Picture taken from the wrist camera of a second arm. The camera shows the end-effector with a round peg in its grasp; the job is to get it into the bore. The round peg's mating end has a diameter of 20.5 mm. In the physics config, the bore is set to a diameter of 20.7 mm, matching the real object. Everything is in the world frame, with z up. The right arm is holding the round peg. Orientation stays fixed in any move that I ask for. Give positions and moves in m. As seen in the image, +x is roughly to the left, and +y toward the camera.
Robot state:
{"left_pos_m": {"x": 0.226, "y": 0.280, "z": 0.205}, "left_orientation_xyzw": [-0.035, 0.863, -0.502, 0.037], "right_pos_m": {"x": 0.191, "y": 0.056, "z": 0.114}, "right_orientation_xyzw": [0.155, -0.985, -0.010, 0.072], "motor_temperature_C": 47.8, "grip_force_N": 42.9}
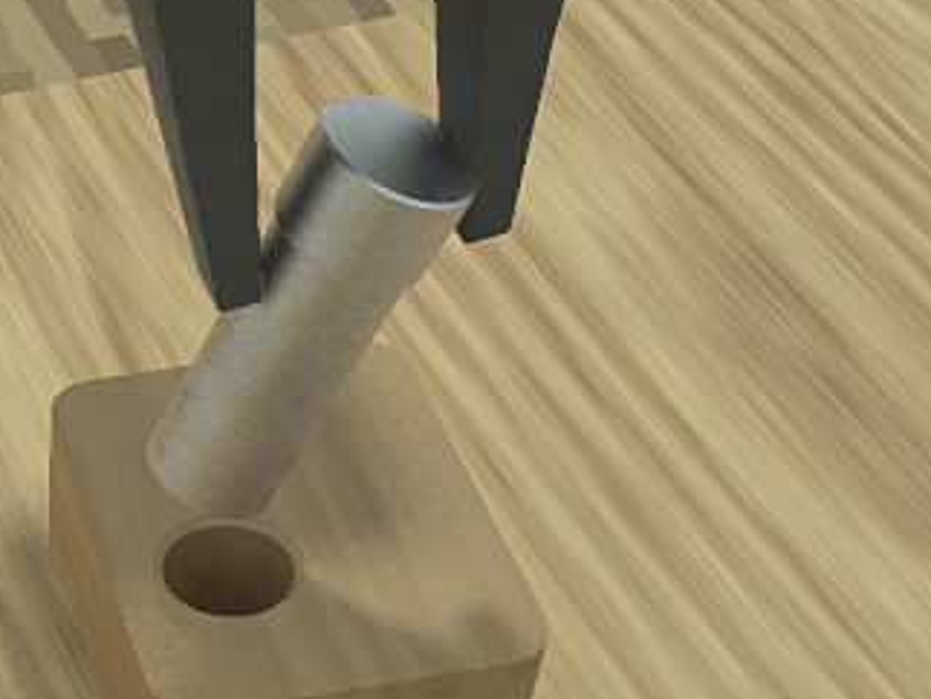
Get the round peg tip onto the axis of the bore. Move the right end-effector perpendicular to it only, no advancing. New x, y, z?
{"x": 0.187, "y": 0.058, "z": 0.114}
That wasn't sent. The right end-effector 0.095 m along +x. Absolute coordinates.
{"x": 0.286, "y": 0.056, "z": 0.114}
